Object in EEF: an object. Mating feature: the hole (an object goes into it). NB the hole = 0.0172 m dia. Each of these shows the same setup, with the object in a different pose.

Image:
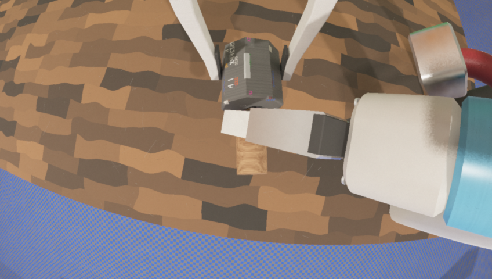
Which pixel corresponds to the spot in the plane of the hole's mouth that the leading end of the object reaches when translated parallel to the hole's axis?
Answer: [250, 109]

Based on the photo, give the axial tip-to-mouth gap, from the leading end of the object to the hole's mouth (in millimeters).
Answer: 0 mm

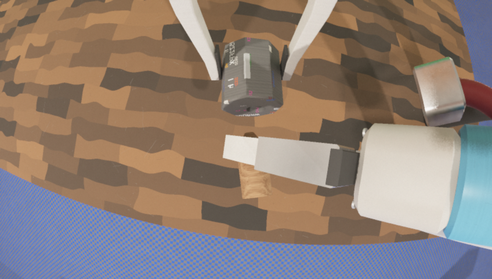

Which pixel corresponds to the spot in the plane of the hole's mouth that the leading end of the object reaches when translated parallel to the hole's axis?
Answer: [248, 111]

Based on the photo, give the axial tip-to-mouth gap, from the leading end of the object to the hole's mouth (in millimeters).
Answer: 20 mm

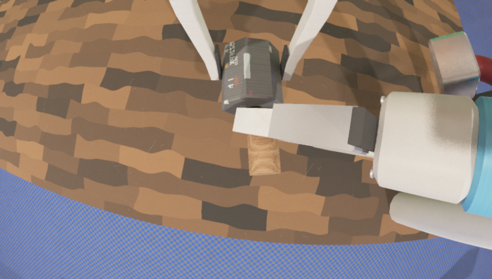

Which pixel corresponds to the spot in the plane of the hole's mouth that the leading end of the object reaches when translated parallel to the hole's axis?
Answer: [260, 108]

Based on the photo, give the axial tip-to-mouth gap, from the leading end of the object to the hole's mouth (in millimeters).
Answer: 1 mm

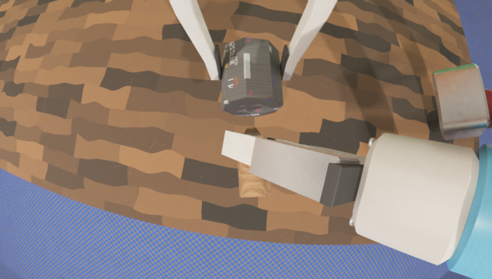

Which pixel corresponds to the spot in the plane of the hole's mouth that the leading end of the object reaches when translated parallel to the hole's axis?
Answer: [250, 107]

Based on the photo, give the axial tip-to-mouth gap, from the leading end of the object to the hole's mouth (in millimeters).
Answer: 18 mm

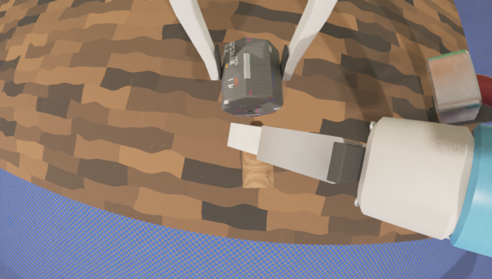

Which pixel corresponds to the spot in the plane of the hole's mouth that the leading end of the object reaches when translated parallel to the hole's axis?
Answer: [256, 109]

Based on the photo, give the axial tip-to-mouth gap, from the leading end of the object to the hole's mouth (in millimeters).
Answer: 11 mm

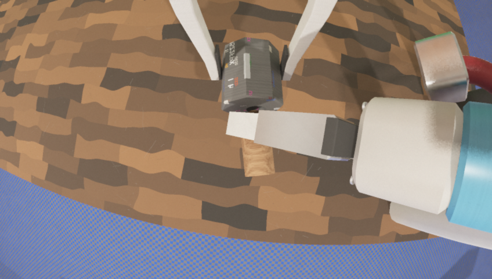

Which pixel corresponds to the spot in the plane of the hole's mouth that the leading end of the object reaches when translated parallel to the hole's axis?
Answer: [253, 110]

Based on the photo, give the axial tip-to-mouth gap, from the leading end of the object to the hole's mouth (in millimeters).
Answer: 1 mm

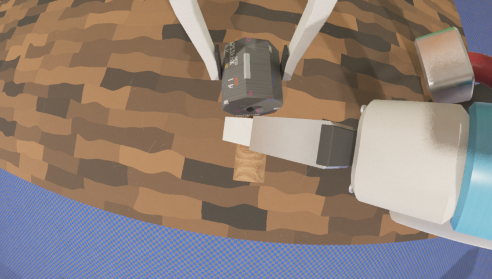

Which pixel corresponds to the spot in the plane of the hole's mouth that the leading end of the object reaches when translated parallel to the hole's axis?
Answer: [254, 109]

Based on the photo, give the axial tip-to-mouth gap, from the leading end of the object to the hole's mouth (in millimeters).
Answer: 6 mm

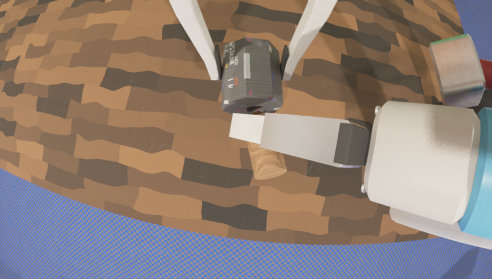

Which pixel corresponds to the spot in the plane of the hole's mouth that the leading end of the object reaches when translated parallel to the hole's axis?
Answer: [255, 109]

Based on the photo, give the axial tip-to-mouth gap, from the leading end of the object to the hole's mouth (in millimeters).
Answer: 4 mm
